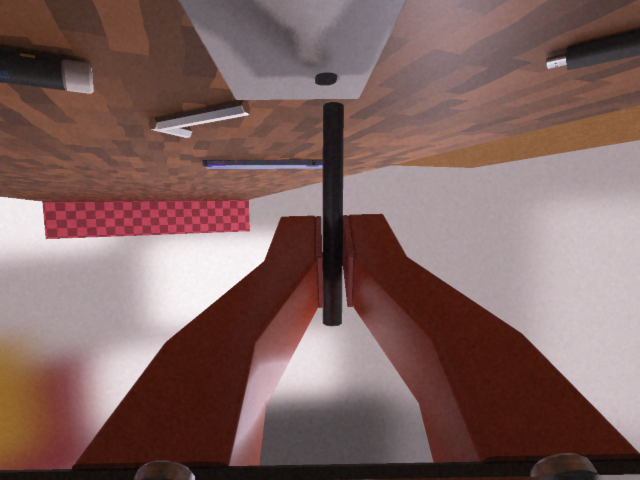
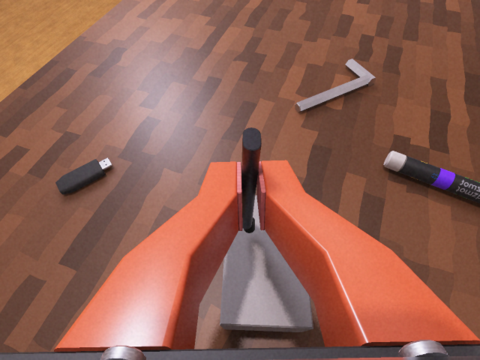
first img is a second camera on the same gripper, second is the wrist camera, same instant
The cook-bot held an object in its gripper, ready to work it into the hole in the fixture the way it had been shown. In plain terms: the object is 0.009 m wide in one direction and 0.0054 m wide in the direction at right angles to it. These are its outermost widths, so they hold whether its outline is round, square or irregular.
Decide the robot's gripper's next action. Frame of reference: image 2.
Turn the object 3.0 degrees clockwise, as seen from its back end. Shift the object 1.6 mm right and 1.3 mm to the far side. Then guide it straight in.
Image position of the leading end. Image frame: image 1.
(333, 106)
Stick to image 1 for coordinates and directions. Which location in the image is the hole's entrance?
(325, 79)
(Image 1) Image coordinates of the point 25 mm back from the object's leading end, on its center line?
(332, 202)
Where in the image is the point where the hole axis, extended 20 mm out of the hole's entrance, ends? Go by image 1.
(327, 156)
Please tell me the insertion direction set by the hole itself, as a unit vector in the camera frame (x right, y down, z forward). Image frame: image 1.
[-0.02, -1.00, -0.09]
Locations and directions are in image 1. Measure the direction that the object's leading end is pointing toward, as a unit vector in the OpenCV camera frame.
[0.00, -1.00, -0.10]
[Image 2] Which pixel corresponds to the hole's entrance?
(249, 224)
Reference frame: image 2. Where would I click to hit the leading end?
(246, 220)
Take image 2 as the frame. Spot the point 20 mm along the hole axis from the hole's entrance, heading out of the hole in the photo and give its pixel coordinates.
(250, 206)
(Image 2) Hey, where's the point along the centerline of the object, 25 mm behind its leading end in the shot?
(247, 194)
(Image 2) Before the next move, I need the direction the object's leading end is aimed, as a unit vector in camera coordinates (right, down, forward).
[0.00, 0.53, 0.85]
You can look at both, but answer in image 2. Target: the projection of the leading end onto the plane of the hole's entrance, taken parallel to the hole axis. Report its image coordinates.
(245, 226)
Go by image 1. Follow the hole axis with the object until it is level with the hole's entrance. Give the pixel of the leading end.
(332, 77)
